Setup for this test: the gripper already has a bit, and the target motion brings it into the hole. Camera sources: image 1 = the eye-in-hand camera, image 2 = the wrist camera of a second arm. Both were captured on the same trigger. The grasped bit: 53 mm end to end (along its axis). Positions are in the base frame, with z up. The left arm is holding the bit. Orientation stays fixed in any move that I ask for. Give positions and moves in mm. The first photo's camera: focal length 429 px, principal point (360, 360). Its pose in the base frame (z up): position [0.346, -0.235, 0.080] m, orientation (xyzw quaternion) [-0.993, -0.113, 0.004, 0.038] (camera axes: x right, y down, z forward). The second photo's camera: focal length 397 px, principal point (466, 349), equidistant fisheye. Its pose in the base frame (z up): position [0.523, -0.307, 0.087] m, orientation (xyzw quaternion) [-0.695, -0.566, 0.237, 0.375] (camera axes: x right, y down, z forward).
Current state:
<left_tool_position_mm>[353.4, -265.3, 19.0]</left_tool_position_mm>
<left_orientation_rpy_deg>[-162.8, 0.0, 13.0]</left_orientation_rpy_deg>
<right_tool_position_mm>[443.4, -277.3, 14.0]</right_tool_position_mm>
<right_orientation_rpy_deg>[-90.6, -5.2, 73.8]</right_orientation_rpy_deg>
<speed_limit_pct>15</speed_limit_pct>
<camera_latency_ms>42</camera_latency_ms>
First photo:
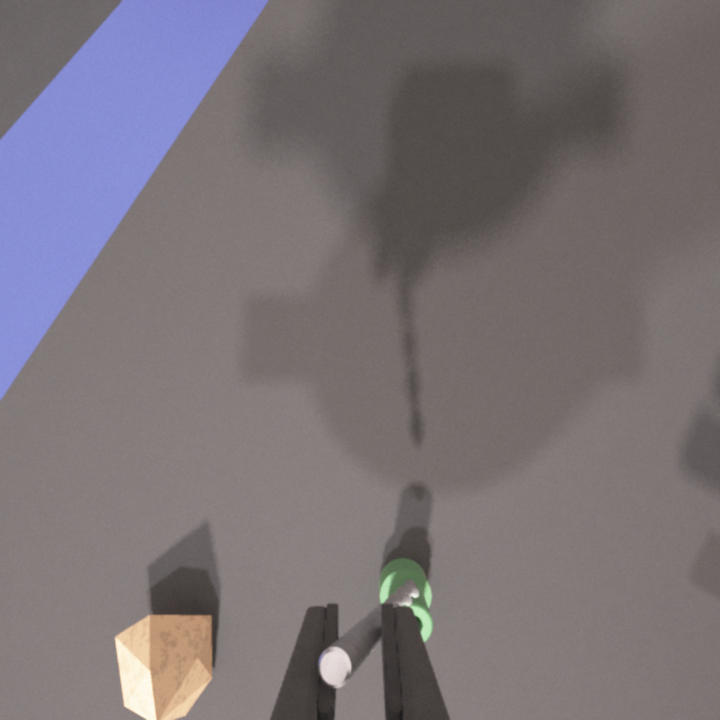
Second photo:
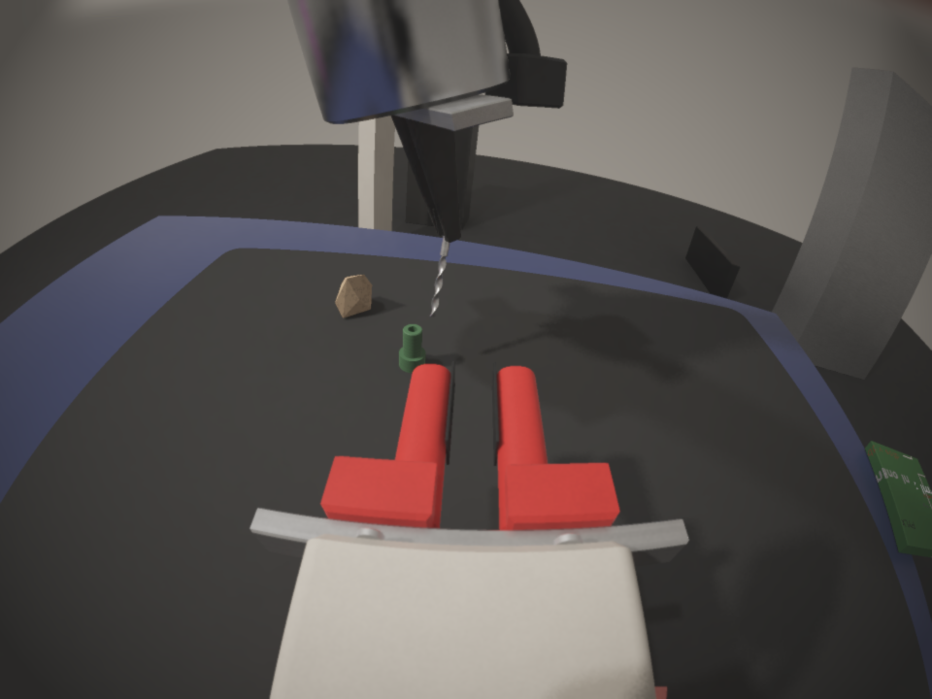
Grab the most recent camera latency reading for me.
42 ms
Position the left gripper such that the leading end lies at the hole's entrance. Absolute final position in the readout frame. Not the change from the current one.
[356.1, -275.2, 14.3]
